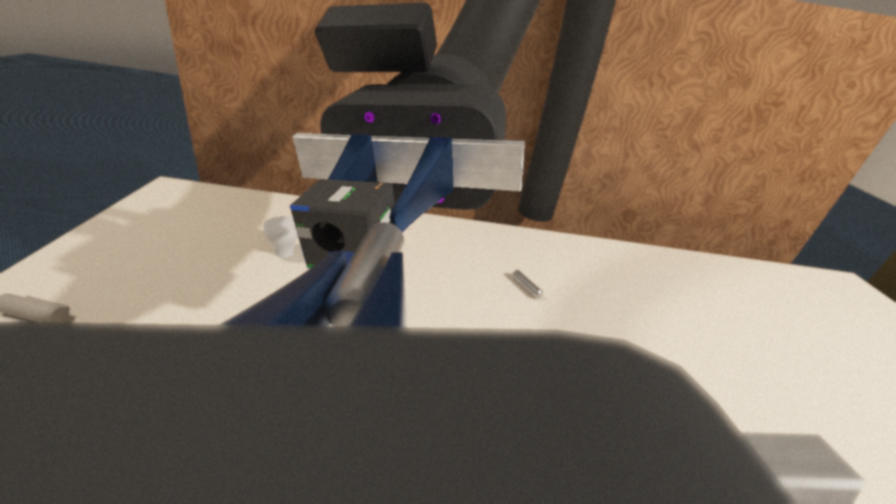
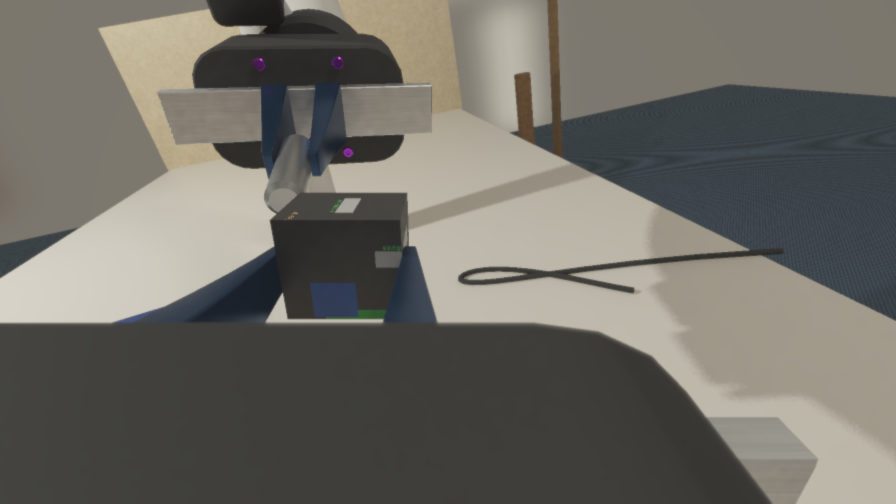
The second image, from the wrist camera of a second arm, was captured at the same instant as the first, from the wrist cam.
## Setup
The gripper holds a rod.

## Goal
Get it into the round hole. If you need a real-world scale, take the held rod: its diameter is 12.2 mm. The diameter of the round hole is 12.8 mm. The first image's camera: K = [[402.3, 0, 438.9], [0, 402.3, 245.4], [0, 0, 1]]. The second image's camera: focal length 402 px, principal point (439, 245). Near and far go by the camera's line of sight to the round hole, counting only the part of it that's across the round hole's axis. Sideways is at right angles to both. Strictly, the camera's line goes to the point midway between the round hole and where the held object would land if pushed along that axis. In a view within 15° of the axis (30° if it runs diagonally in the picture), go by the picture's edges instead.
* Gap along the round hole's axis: 6 mm
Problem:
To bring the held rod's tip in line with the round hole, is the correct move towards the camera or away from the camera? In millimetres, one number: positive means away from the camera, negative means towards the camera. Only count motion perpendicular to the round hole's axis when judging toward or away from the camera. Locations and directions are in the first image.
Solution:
20
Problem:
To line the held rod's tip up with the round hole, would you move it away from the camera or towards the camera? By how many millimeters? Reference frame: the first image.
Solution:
Away, 20 mm
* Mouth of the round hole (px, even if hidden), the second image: (364, 228)
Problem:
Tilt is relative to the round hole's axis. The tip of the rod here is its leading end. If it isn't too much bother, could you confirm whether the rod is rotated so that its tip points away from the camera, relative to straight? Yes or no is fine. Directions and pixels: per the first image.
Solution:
Yes
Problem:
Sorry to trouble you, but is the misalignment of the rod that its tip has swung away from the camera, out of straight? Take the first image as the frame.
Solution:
Yes
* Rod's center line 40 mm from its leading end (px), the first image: (355, 304)
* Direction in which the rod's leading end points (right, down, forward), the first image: [0.05, -0.39, 0.92]
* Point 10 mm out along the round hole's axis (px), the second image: (369, 216)
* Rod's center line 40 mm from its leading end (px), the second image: (297, 152)
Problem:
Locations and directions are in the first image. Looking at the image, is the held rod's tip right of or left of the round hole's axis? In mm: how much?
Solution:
Right, 15 mm
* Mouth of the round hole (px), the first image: (328, 237)
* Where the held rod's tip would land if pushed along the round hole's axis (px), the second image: (276, 208)
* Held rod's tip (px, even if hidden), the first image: (386, 238)
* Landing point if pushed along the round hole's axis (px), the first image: (392, 228)
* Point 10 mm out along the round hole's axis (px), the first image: (314, 253)
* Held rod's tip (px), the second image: (284, 201)
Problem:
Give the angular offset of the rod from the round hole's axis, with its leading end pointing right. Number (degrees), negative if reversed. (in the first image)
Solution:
-1.9
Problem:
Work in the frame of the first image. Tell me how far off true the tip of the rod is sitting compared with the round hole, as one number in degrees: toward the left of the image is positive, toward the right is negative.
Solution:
1.9°
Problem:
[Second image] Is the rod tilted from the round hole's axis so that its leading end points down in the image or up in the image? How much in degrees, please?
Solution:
Down, 10.4 degrees
